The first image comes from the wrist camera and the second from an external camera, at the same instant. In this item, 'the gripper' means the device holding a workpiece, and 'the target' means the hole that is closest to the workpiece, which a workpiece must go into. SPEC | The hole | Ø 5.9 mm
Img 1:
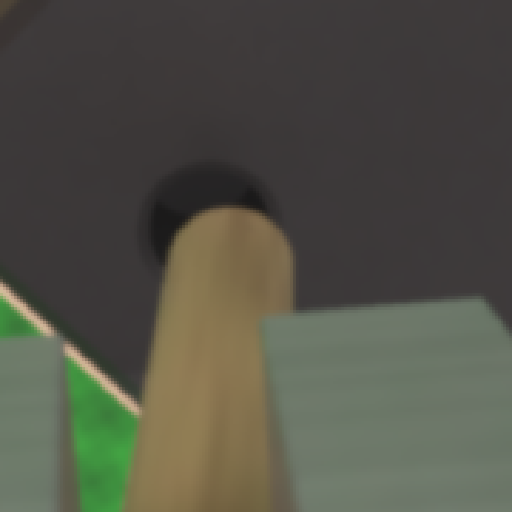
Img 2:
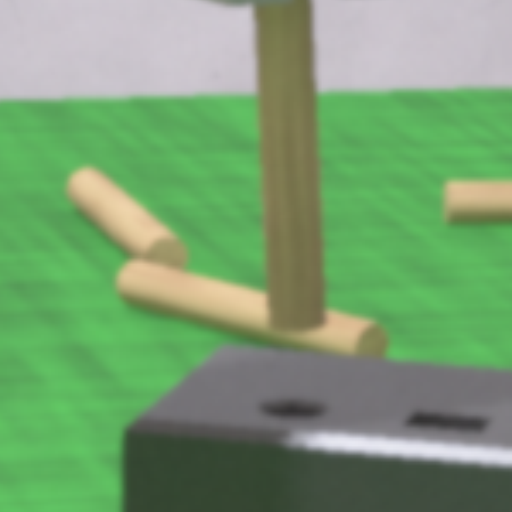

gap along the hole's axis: 8 mm
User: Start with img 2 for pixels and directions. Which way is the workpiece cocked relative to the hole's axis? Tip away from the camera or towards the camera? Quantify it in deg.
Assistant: away, 3 degrees
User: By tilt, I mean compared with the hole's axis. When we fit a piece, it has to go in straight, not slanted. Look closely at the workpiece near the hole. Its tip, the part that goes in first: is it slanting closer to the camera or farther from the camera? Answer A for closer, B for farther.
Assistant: B
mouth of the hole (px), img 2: x=294, y=408
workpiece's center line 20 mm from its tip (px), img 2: x=288, y=123
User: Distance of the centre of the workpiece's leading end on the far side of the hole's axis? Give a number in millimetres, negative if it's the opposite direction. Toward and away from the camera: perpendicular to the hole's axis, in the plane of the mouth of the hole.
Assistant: 1
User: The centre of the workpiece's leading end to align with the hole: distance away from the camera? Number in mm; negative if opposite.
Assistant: -1
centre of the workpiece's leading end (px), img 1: x=230, y=267
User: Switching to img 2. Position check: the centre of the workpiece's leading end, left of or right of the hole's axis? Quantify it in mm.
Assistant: 0 mm
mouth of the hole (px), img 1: x=210, y=231
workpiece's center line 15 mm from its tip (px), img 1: x=218, y=387
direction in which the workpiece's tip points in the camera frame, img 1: [0.03, -0.31, 0.95]
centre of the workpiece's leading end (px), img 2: x=297, y=324
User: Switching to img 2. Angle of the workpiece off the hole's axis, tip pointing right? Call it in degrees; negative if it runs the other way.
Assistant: 4
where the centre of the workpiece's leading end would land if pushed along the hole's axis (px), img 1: x=221, y=216
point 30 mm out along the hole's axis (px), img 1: x=248, y=467
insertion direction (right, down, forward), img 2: [-0.05, 0.98, 0.20]
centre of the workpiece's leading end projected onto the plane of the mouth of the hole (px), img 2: x=295, y=406
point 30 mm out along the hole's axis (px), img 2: x=302, y=104
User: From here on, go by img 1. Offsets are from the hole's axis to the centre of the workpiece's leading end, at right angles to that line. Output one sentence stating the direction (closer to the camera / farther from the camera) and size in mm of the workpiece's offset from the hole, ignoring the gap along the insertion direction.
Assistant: The workpiece is 1 mm closer to the camera.
